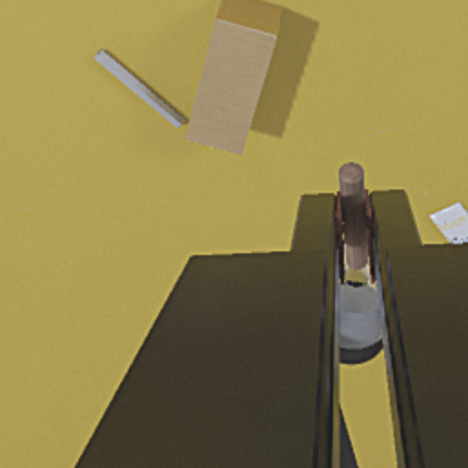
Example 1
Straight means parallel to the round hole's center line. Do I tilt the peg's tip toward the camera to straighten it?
Yes.
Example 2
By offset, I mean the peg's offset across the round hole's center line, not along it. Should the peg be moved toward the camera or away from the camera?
away from the camera
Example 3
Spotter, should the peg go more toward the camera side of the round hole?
No
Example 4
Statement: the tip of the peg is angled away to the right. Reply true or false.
true
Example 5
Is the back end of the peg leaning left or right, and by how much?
Left, 5.2°
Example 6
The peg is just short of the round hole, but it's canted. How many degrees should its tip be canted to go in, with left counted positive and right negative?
+5.2°
